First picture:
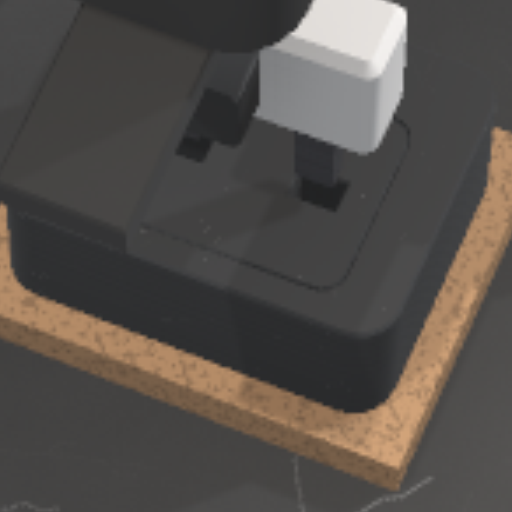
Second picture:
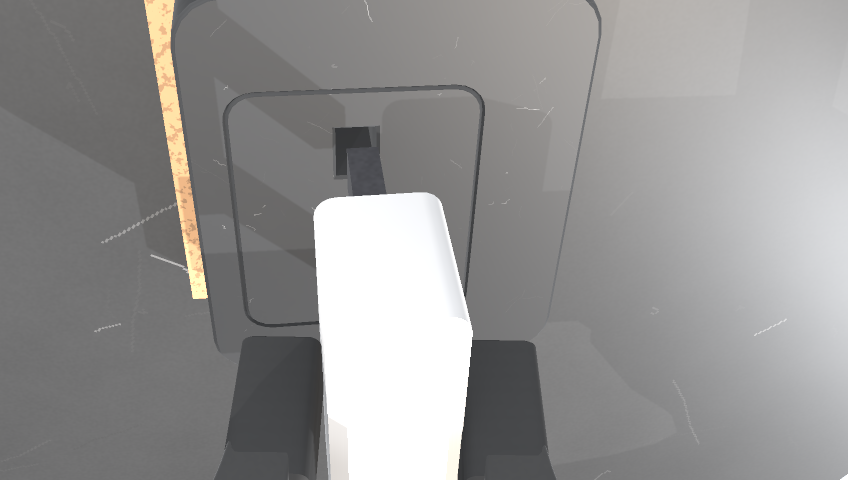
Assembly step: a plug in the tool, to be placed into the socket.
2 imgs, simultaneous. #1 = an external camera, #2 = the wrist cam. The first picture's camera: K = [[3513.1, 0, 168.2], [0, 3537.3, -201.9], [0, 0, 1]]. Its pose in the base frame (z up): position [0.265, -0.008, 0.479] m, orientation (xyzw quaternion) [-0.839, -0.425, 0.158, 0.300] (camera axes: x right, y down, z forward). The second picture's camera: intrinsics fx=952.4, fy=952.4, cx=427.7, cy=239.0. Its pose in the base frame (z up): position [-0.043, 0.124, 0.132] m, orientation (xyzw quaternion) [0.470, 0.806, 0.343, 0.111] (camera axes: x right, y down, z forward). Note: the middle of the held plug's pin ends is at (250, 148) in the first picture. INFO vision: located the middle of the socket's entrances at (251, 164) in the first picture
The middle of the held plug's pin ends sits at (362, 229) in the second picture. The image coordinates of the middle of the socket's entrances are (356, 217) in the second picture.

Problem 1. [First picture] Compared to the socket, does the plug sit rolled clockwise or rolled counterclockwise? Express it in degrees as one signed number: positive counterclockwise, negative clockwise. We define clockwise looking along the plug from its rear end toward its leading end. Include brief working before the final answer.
Across its leading end, its midline runs from (165, 118) to (337, 179)
Matched to the socket, that would run from (166, 117) to (337, 180)
So it's rolled about 0°
Answer: 0
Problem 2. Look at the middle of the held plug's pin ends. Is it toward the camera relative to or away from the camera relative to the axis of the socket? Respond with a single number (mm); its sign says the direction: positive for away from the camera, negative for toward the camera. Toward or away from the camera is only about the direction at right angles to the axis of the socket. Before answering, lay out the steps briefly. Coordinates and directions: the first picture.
The first picture: leading end at (250, 148), socket at (251, 164)
The second picture: leading end at (362, 229), socket at (356, 217)
Let g be the gap along the axis, d the offset away from the first picture's camera, and s the offset to the right in the first picture
s ≈ -0.1 mm
In the first picture it looks 2.3 mm out along the axis: 0.56 g + 0.83 d = 2.3
In the second picture it looks 1.8 mm out along the axis: 0.64 g - 0.22 d + 0.73 s = 1.8
Solving: g = 3.1 mm, d = 0.6 mm
Answer: 0.6
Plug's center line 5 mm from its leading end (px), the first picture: (251, 129)
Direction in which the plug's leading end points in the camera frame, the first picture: [0.01, 0.64, 0.77]
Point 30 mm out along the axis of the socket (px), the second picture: (379, 382)
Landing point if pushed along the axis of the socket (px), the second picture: (360, 214)
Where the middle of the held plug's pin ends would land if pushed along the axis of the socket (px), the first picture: (250, 160)
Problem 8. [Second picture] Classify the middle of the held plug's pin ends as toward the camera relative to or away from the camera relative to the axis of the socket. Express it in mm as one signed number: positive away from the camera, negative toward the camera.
-0.3
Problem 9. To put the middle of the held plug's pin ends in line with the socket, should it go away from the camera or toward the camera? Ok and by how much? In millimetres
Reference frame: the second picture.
Away, 0.3 mm
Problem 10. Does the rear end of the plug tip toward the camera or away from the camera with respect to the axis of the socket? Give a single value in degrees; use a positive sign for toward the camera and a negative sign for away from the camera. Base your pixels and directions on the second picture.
0
